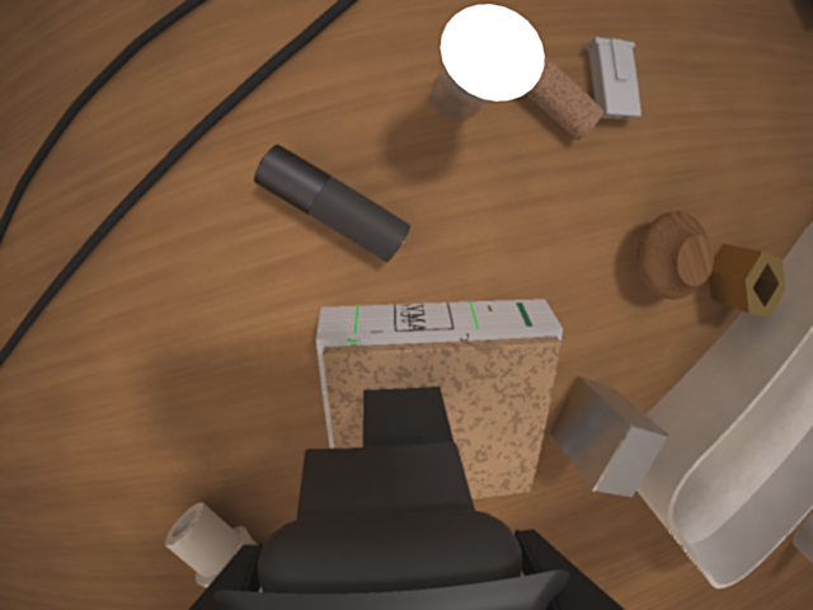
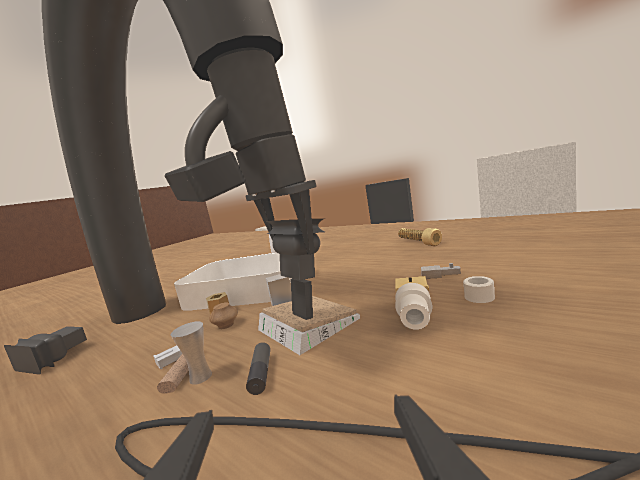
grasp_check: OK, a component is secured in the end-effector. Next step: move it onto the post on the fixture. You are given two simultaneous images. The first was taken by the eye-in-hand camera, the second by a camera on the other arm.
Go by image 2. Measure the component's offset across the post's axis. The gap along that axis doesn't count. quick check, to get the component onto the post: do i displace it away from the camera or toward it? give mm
away from the camera, 11.0 mm

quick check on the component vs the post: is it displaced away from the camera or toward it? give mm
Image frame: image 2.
toward the camera, 11.0 mm

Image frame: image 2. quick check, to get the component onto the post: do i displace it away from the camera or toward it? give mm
away from the camera, 11.0 mm

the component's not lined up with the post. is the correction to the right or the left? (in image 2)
to the right

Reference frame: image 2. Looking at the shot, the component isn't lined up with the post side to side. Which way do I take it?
Right
